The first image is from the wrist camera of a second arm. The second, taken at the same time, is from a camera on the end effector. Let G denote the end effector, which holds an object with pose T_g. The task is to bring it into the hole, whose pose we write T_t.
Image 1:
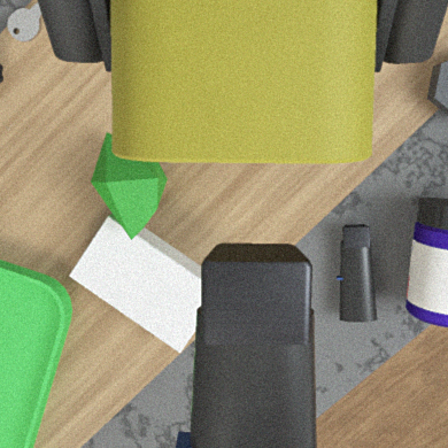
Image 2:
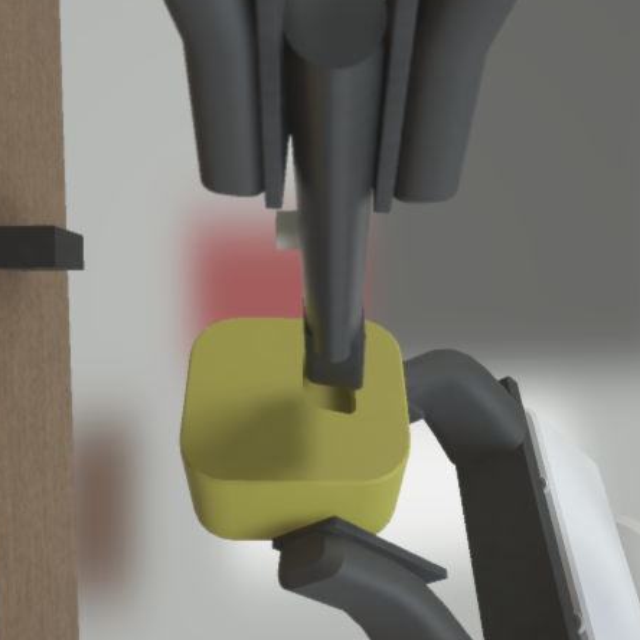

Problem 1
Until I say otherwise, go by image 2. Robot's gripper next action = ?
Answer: Tilt the object's rear end 3 deg to the right, pivoting on its tip. Shift the object 5.7 mm further from the camera. Then guide it straight in.
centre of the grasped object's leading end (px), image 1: (256, 252)
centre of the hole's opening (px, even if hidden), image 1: (216, 150)
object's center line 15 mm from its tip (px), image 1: (254, 352)
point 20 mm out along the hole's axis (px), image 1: (215, 291)
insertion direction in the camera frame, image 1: [0.01, -1.00, -0.09]
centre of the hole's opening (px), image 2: (328, 375)
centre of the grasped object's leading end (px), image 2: (333, 351)
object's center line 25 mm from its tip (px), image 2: (333, 229)
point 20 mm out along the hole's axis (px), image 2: (334, 297)
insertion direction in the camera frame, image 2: [-0.02, 0.65, 0.76]
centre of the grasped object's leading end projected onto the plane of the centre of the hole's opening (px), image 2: (329, 403)
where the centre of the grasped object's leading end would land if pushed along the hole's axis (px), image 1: (257, 150)
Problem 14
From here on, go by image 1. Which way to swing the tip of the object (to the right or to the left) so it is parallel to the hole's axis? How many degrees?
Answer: 0 deg
